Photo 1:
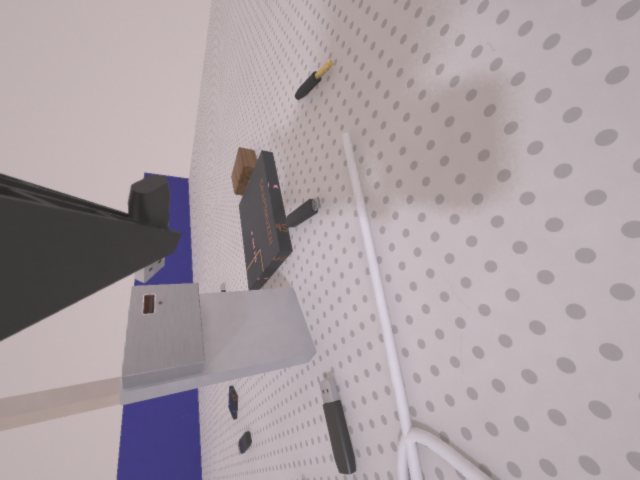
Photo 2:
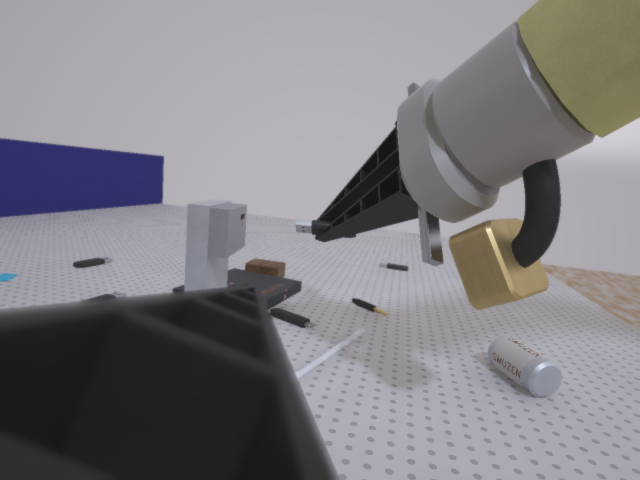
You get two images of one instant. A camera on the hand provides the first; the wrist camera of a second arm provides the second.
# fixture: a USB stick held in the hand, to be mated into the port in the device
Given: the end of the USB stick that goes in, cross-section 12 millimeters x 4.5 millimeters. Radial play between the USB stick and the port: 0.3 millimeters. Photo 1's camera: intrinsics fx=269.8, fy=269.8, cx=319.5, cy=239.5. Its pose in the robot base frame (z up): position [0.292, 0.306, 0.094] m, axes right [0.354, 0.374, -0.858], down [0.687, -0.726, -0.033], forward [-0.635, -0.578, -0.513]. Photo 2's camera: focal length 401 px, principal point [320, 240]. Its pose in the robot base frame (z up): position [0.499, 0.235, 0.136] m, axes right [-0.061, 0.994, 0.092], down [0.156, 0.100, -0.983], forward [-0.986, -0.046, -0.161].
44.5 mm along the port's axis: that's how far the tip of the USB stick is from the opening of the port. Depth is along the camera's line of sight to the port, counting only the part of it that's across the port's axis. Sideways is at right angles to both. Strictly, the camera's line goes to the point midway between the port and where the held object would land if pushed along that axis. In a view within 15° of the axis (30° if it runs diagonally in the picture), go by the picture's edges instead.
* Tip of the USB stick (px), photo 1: [150, 271]
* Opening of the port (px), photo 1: [149, 303]
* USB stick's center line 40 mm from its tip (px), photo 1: [150, 195]
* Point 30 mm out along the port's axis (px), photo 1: [149, 267]
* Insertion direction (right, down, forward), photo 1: [-0.37, 0.73, 0.58]
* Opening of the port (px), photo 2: [242, 217]
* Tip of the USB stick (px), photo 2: [296, 225]
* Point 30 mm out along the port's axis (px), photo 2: [280, 220]
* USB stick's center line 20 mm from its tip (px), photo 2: [322, 228]
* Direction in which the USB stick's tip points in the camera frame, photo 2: [-0.99, -0.09, 0.06]
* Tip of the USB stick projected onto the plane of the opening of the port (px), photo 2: [237, 220]
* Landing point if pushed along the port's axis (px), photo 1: [149, 328]
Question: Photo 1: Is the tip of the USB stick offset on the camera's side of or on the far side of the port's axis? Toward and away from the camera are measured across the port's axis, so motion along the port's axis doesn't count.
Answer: Camera's side
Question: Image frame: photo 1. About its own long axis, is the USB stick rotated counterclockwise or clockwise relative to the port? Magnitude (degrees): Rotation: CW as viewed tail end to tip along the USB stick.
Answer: Clockwise, 36°
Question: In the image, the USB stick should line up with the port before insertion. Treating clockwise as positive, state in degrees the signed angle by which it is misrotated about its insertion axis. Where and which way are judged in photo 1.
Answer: +36°
